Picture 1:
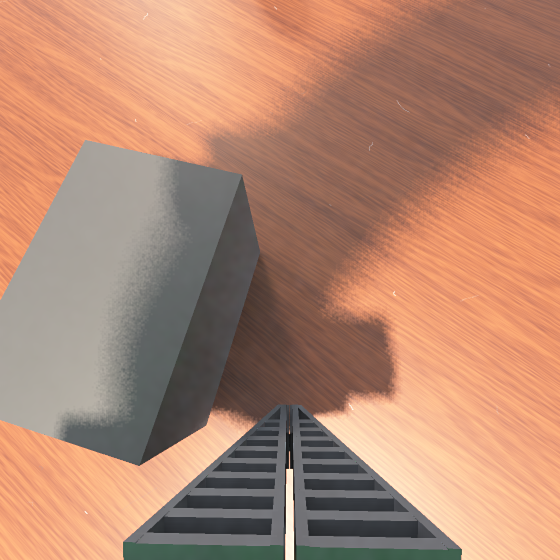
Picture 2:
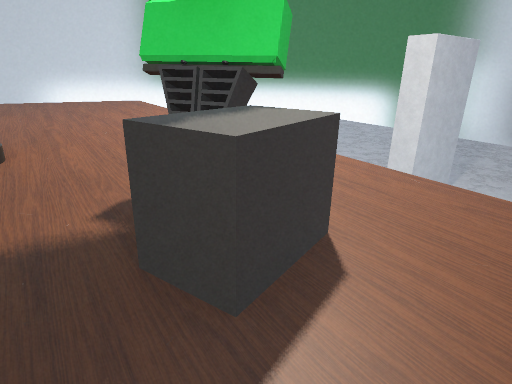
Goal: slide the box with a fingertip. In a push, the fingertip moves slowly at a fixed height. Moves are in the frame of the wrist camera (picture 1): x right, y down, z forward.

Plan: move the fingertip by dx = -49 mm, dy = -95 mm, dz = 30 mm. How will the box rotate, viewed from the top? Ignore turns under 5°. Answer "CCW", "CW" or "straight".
CCW
